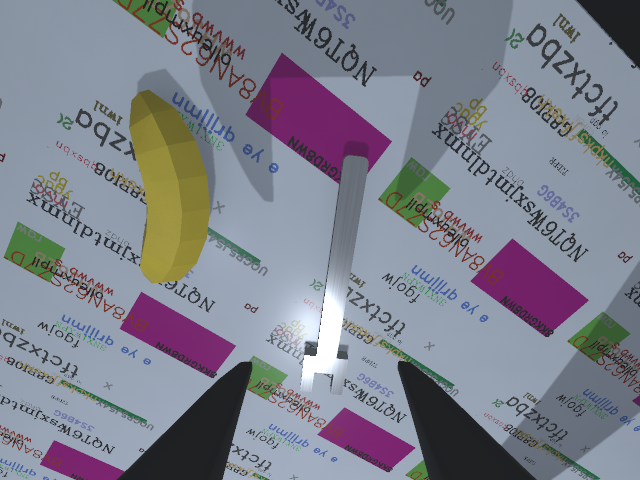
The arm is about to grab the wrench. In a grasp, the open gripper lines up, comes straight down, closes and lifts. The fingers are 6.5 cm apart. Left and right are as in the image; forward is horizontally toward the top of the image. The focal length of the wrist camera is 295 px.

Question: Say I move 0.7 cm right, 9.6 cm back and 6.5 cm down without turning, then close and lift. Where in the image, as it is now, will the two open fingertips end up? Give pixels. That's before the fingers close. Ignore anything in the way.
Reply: (290, 404) and (376, 404)

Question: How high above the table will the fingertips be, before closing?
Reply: 0.6 cm

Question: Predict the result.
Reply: The fingers miss it, and close on air.
